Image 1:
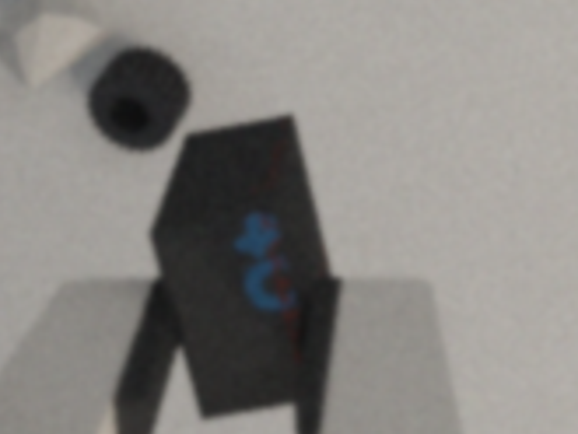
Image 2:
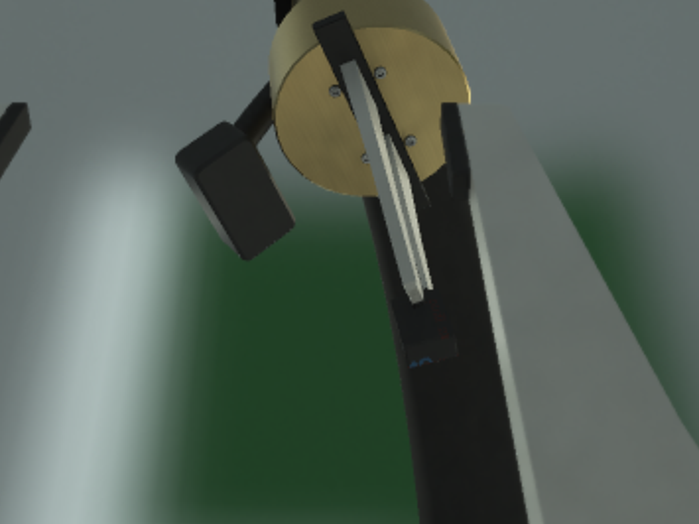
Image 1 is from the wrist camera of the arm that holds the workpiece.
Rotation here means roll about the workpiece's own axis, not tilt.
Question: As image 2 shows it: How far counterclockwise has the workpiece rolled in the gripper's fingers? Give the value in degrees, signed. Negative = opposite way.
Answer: -11

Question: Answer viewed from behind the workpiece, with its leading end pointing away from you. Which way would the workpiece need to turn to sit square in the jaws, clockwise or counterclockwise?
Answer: Clockwise

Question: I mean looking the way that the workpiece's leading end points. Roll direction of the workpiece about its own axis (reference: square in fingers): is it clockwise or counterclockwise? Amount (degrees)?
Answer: 11° counterclockwise

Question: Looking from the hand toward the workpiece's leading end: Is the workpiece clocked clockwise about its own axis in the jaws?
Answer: No

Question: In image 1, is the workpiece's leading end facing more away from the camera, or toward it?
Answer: Away
